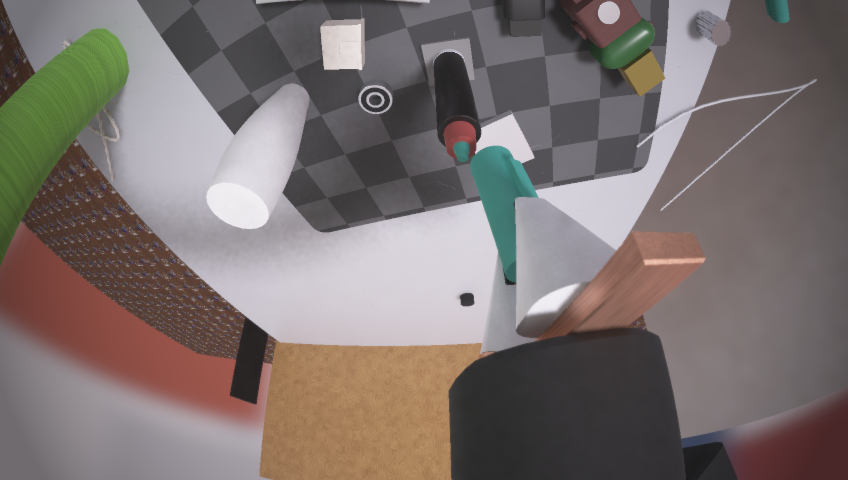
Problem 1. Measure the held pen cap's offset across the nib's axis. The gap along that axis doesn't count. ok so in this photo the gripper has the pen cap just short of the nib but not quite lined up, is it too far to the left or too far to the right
too far to the right

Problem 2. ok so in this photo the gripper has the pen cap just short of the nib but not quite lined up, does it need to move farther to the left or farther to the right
farther to the left

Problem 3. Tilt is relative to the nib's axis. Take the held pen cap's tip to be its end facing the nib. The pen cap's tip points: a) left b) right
a

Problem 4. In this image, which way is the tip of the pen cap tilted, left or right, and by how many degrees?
Left, 7.7 degrees

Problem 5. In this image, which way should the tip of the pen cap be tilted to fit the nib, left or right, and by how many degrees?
Right, 7.7 degrees
